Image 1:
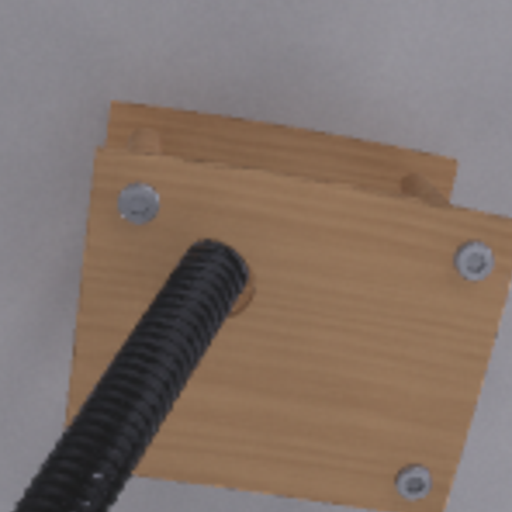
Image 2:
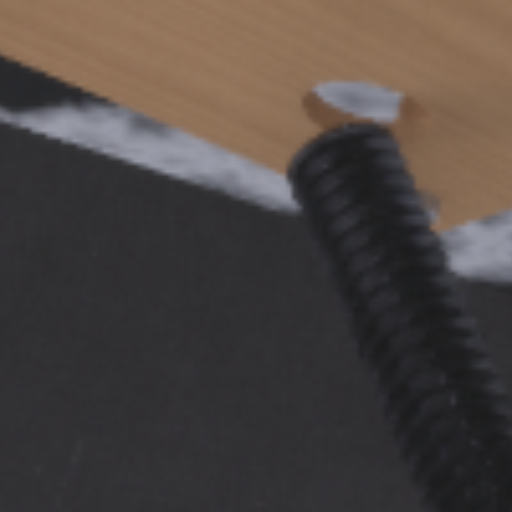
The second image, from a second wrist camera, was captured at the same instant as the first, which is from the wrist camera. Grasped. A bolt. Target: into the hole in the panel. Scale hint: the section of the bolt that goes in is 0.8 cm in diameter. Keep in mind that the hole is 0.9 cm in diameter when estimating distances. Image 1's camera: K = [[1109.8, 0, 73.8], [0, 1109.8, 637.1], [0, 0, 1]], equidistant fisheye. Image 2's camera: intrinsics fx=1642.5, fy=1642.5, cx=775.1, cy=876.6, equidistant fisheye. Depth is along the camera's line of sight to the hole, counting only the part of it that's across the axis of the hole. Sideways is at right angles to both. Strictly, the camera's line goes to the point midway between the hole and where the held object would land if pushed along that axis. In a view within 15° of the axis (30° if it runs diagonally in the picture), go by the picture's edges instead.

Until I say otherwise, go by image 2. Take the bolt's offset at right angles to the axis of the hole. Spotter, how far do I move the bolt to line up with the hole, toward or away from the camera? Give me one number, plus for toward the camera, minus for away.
+2.8 mm
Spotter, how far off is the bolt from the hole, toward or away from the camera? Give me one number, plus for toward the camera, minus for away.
-2.8 mm
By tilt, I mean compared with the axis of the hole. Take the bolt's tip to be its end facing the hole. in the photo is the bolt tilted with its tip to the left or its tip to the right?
left
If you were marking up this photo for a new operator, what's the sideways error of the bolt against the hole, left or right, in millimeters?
Left, 1.2 mm
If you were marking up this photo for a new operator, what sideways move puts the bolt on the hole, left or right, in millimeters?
Right, 1.2 mm
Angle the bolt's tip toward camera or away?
toward
